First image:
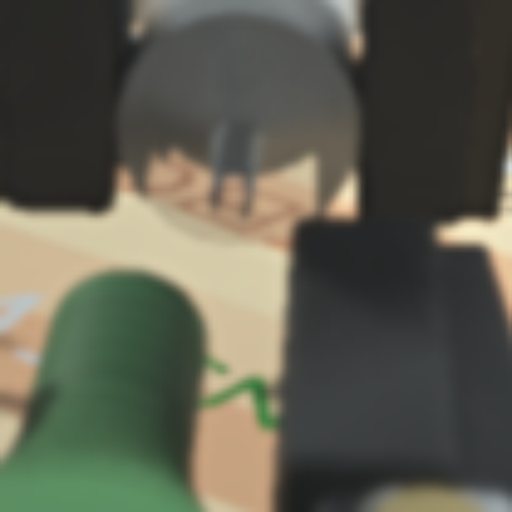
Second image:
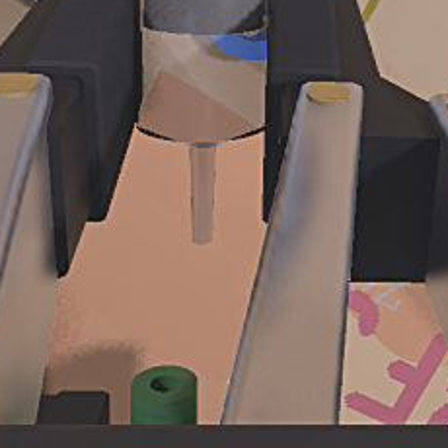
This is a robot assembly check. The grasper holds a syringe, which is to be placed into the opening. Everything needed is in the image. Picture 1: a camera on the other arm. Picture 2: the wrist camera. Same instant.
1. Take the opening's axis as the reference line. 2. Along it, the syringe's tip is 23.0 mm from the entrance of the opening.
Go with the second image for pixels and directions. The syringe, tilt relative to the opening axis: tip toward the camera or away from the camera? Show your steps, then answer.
If it were straight, the syringe would be seen about 65° from end-on
It's seen about 68° from end-on
Its tail end leans 68 - 65 = 3° away from the camera, so its tip points toward the camera
Final answer: toward
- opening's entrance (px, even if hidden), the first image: (128, 342)
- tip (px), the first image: (231, 203)
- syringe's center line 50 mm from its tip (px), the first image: (249, 24)
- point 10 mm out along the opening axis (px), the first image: (141, 277)
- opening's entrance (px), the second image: (164, 383)
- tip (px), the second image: (202, 240)
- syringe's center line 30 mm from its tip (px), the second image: (204, 35)
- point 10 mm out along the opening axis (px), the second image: (165, 321)
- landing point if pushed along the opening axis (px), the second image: (199, 384)
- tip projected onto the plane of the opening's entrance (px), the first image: (213, 342)

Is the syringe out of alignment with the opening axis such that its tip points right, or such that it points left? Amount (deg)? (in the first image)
0°

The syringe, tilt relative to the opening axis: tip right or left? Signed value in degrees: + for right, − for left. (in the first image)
0
